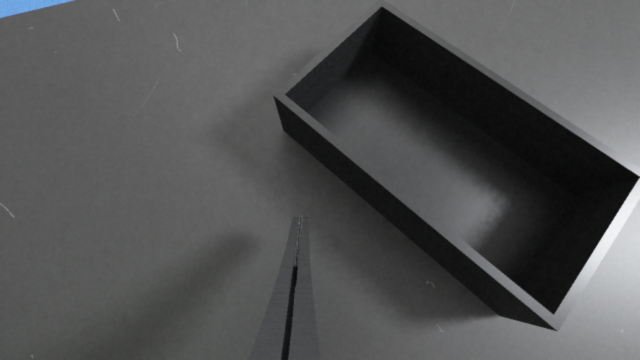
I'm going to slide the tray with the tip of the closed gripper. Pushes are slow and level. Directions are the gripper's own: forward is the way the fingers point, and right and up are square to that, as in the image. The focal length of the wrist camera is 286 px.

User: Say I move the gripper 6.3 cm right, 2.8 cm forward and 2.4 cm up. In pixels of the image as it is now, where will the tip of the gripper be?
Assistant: [428, 149]

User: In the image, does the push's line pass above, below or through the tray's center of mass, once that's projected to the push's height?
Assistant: Through it

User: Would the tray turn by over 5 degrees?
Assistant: No
